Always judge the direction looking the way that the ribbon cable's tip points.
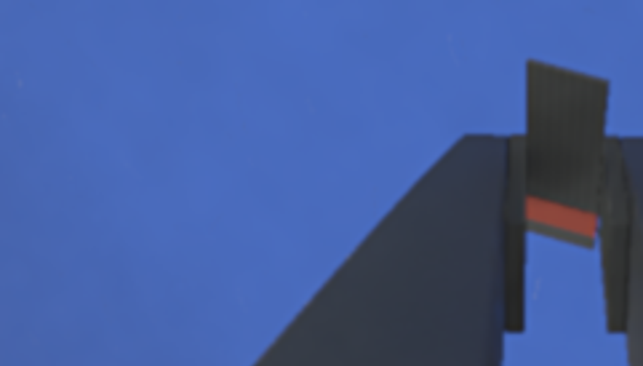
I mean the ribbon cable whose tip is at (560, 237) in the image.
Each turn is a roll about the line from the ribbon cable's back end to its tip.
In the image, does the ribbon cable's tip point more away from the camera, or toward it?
Away
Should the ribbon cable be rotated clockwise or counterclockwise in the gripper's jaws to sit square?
Counterclockwise
